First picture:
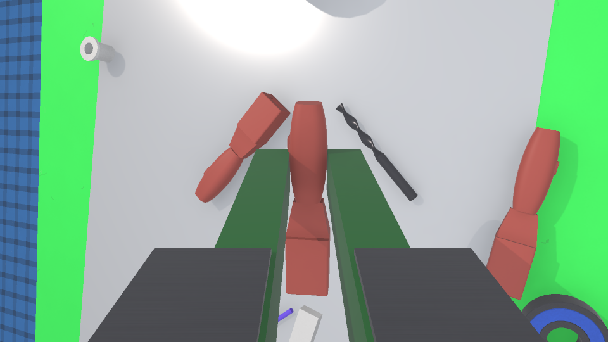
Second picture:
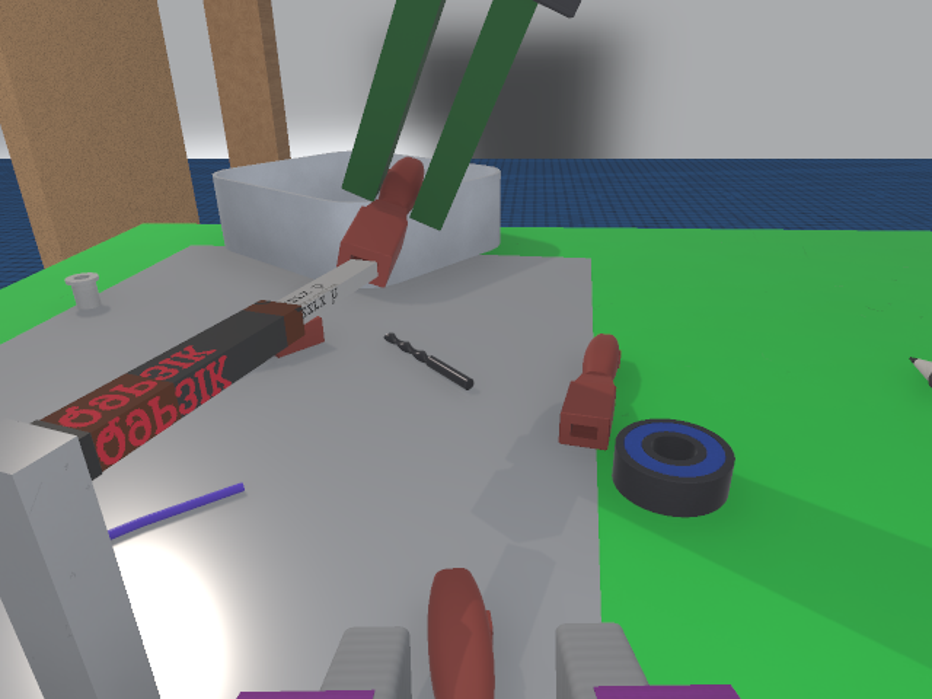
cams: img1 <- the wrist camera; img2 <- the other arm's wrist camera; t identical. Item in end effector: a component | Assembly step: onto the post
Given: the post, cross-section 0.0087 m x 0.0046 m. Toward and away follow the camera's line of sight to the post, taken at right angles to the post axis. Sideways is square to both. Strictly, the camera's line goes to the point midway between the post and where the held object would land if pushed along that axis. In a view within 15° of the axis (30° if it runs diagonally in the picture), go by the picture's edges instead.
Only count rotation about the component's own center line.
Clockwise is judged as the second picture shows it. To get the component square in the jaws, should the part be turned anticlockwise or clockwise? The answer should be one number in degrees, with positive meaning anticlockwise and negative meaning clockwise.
-6
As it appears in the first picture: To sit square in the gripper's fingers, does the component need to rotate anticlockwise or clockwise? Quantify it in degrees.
6° anticlockwise
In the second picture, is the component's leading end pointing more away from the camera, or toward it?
Toward
